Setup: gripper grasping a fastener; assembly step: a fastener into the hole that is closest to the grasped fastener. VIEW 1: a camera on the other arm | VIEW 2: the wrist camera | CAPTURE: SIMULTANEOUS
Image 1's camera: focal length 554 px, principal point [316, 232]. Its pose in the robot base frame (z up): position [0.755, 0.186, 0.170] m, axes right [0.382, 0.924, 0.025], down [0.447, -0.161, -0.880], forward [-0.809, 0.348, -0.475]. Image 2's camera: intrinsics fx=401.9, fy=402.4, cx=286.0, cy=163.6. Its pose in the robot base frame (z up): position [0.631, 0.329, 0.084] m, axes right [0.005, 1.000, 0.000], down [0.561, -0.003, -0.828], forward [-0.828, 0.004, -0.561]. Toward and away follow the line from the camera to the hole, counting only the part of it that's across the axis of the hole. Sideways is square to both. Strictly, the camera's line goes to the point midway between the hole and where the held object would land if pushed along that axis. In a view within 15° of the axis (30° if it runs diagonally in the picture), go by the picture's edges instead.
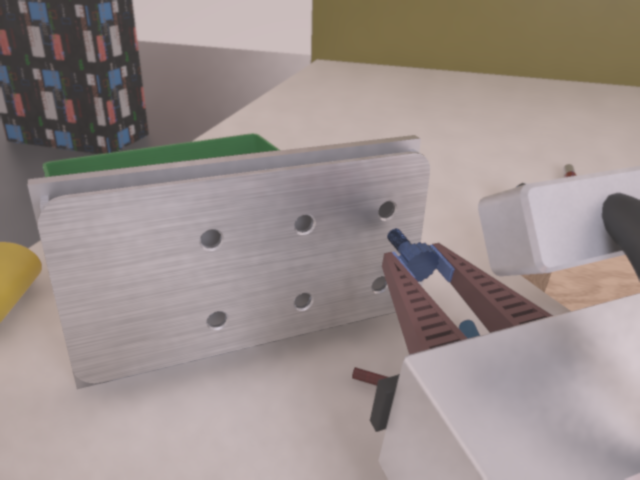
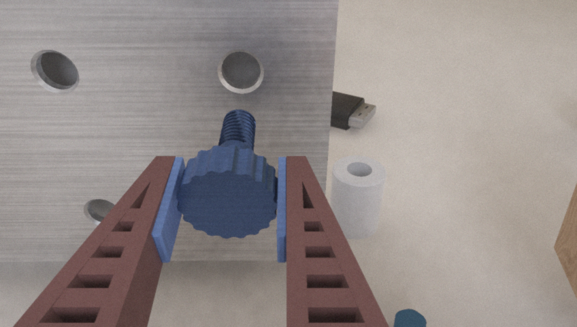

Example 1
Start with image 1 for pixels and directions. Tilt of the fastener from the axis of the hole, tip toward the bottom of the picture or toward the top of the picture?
Up
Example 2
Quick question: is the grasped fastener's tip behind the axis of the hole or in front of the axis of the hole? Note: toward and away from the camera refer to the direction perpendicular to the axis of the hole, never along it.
Behind
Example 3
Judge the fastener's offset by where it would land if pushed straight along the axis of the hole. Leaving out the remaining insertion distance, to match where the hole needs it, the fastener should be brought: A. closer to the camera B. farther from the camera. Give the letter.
A
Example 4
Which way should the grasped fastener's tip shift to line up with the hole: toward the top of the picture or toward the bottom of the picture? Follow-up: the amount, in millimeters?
Up, 6.9 mm
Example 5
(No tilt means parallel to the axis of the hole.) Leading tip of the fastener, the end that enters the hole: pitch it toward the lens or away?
Away
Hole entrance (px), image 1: [387, 210]
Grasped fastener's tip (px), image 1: [393, 234]
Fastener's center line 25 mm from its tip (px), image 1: [418, 264]
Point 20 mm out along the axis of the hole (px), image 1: [408, 228]
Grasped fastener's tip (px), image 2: [239, 122]
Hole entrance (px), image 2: [240, 72]
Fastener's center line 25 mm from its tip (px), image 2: [228, 198]
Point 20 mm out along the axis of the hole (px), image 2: [231, 109]
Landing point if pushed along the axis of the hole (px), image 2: [242, 107]
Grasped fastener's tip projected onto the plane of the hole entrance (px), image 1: [385, 227]
